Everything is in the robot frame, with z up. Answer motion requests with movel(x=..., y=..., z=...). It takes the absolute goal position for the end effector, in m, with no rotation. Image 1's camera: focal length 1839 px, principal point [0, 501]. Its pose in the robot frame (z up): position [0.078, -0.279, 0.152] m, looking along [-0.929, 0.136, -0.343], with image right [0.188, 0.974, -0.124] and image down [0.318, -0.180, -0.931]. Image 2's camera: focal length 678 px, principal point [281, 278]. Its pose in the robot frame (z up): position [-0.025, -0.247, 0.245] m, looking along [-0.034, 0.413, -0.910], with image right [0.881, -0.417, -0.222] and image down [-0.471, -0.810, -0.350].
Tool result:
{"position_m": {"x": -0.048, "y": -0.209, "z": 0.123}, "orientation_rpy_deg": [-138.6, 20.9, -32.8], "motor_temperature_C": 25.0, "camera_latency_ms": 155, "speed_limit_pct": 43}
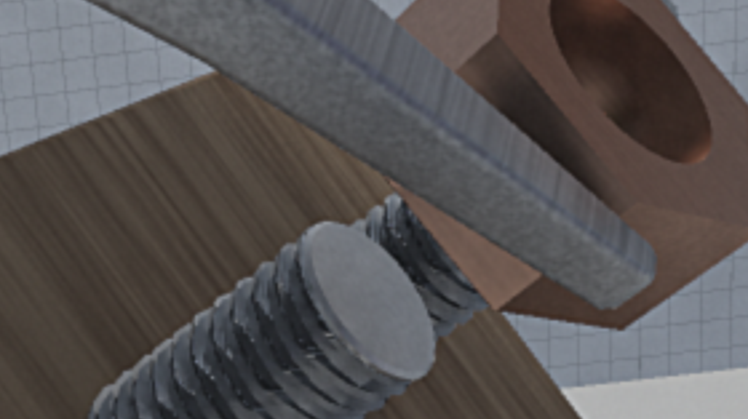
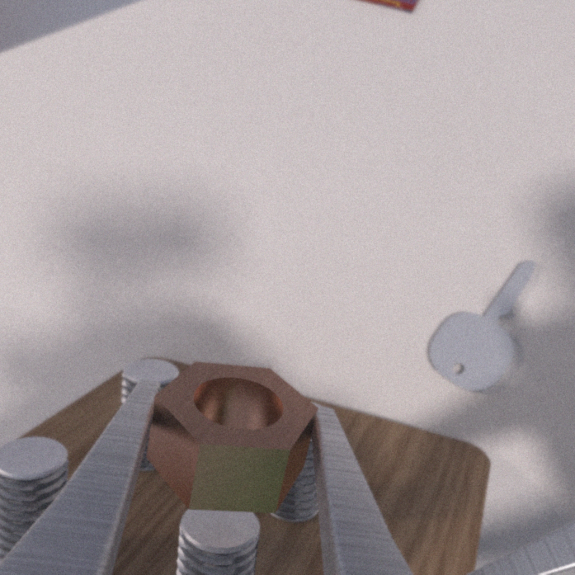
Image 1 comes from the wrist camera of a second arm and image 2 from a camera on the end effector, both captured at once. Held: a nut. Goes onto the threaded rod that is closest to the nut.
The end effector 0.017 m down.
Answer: movel(x=-0.048, y=-0.209, z=0.106)
